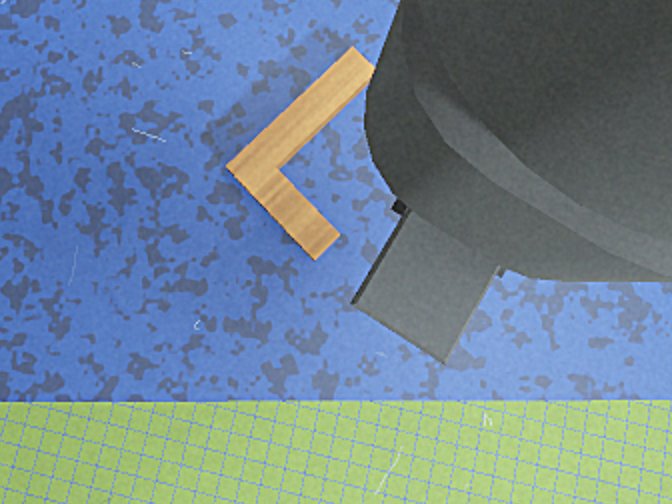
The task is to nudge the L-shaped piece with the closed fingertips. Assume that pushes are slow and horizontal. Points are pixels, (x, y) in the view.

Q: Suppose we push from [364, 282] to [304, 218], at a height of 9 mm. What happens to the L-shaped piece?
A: It slides, and turns clockwise by about 10° (seen from above).
